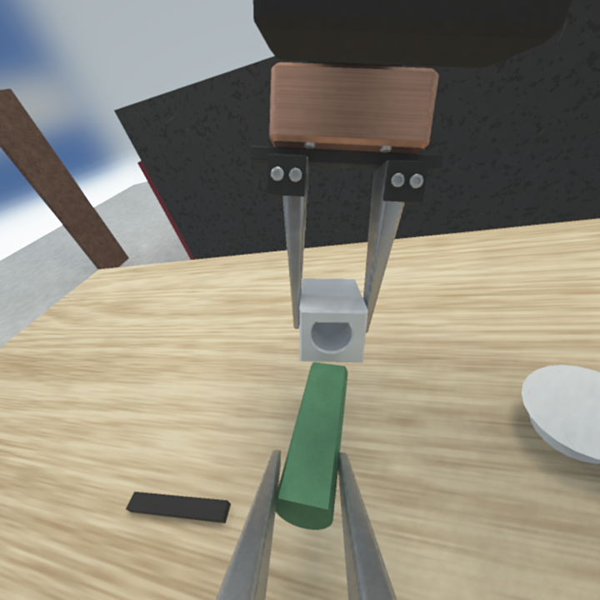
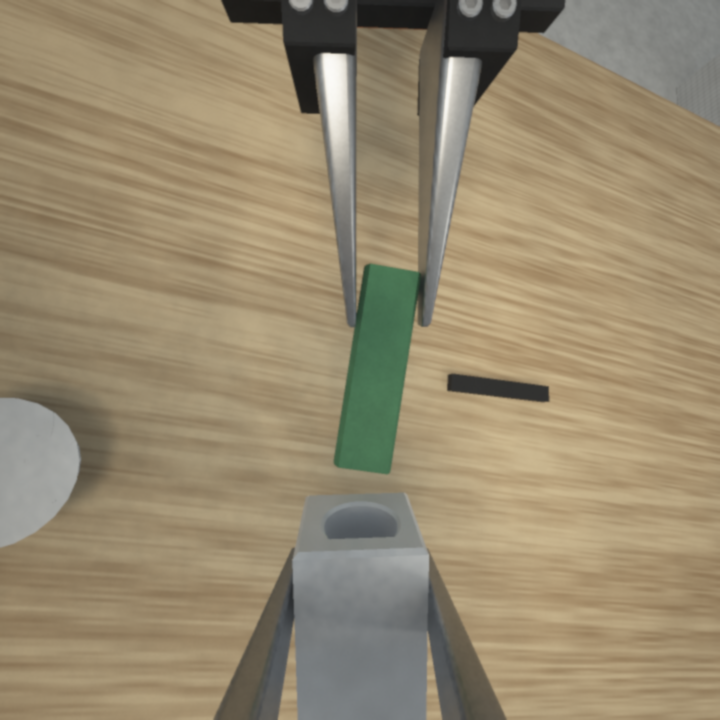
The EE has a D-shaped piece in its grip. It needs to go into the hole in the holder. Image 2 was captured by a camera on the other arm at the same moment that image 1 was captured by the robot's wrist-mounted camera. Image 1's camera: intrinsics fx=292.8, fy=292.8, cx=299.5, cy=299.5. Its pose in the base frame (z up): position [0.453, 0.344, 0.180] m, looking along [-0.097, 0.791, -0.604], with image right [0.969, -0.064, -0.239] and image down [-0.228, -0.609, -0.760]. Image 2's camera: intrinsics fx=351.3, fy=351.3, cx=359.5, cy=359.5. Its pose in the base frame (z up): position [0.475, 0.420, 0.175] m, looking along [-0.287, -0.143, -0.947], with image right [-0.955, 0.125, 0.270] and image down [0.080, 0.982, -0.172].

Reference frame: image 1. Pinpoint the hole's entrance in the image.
(331, 334)
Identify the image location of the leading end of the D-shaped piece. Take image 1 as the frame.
(328, 372)
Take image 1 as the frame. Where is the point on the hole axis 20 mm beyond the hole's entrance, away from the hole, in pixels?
(334, 356)
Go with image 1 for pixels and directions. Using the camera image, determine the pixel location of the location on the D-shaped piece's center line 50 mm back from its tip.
(311, 467)
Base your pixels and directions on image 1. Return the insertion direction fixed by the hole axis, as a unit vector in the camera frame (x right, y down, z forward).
[0.04, -0.38, 0.92]
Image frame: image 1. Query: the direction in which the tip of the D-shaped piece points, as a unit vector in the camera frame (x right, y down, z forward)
[0.21, -0.47, 0.86]
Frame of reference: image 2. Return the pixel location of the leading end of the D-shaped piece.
(361, 465)
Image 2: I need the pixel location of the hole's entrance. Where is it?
(360, 522)
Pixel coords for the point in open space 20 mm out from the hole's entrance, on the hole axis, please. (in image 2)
(360, 455)
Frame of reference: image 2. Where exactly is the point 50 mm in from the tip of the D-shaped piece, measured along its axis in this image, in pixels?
(385, 316)
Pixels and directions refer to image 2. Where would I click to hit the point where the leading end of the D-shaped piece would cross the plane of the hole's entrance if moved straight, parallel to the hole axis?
(362, 494)
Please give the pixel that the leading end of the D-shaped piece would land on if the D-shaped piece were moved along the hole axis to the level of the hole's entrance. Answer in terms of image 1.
(327, 360)
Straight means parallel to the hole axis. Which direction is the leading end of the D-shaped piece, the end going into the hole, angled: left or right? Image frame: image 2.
left
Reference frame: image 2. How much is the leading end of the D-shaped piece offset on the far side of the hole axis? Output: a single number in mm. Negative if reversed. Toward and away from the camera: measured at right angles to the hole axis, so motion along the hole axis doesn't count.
+16
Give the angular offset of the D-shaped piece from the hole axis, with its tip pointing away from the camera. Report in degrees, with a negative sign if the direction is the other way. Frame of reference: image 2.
-7
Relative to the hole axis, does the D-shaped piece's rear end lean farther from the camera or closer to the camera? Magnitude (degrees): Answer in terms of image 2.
Farther, 7 degrees
